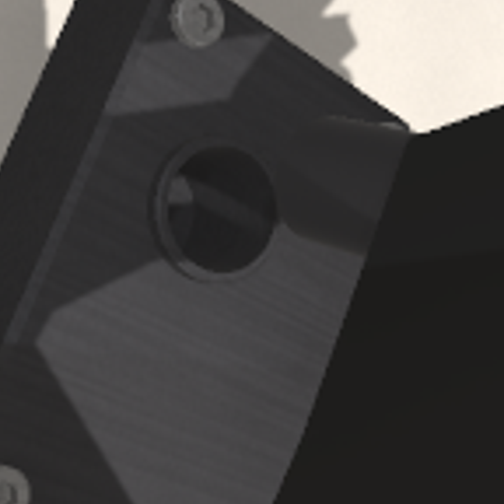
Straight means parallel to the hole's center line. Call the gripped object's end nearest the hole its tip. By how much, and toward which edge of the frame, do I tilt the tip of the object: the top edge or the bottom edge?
10° toward the bottom edge

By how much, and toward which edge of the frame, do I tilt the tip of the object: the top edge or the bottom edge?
10° toward the bottom edge

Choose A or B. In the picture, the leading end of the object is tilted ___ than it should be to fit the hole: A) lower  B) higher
B

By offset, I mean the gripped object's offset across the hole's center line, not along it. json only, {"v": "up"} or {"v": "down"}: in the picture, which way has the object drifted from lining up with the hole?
{"v": "up"}

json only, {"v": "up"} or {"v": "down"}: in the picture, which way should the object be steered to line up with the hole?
{"v": "down"}

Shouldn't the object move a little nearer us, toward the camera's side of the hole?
Yes

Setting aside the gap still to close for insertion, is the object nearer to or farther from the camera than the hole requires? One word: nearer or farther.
farther
